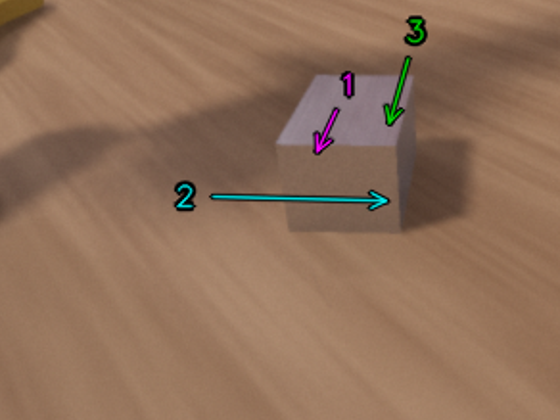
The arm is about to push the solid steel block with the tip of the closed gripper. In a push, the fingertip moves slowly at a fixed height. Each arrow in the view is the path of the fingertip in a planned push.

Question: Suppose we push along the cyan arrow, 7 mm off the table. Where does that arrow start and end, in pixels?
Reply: From (212, 196) to (386, 200)

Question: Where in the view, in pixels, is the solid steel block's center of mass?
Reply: (355, 148)

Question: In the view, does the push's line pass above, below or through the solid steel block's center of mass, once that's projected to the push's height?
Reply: Below it

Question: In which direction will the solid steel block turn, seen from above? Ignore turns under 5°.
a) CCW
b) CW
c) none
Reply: a
